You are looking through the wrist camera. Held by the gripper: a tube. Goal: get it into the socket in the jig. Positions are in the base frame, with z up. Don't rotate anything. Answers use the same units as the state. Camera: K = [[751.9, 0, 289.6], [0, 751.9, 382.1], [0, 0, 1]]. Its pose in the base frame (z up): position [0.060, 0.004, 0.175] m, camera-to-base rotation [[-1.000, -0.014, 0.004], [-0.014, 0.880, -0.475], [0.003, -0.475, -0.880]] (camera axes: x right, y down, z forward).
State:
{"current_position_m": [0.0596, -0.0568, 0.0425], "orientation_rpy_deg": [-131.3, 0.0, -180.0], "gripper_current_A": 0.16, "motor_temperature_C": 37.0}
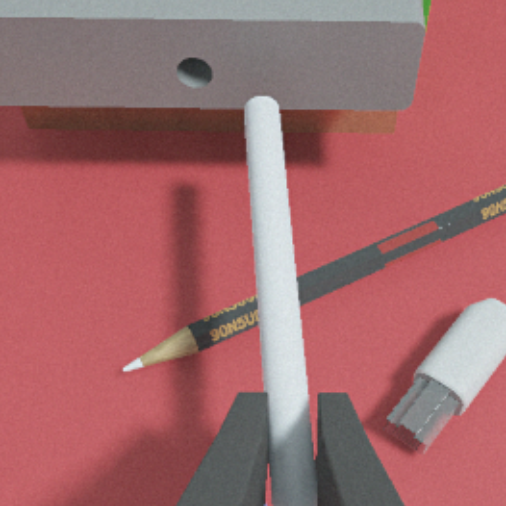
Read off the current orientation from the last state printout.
[-131.3, 0.0, -180.0]

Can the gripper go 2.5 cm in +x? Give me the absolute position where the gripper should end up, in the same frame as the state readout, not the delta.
[0.0846, -0.0568, 0.0425]
